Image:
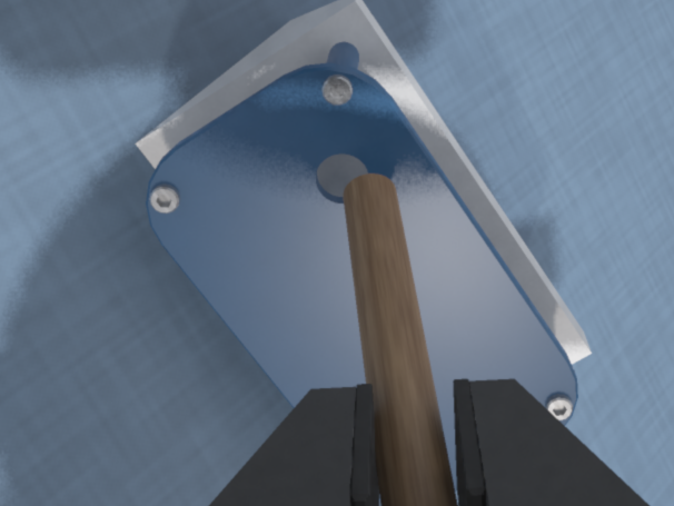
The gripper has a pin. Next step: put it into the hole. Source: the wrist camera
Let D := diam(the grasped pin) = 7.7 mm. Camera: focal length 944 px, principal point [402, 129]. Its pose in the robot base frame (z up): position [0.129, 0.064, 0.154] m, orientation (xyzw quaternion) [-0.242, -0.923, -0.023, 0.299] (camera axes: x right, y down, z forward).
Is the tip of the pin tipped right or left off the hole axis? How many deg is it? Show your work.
Tip at [369, 191]
50 mm back along its center line: [419, 505]
If it were straight, that would be at [355, 396]
The difference has a component of 78.5 px right
At about 10.27 px/mm, that's 78.5 / 10.27 = 7.6 mm
Its rear end leans asin(7.6 / 50) = 9° that way, so its tip points left
Answer: left, 9 degrees

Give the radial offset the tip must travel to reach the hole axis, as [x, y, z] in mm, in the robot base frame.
[2.9, -1.9, -2.2]

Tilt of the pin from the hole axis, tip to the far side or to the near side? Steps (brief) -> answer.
Tip at [369, 191]
50 mm back along its center line: [419, 505]
If it were straight, that would be at [355, 396]
The difference has a component of 119.4 px to the far side
At about 8.64 px/mm, that's 119.4 / 8.64 = 13.8 mm
Its rear end leans asin(13.8 / 50) = 16° that way, so its tip points to the near side
Answer: near side

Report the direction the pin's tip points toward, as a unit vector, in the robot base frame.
[-0.61, -0.42, -0.67]

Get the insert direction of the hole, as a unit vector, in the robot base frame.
[-0.65, -0.11, -0.75]

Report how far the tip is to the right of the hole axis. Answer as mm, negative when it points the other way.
4.1

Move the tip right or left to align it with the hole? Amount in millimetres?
left, 4.1 mm
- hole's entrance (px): [342, 179]
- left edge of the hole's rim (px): [315, 176]
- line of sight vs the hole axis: 22 degrees
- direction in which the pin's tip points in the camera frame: [-0.13, -0.58, 0.80]
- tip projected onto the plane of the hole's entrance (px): [370, 180]
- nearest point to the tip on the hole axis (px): [340, 190]
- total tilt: 18 degrees
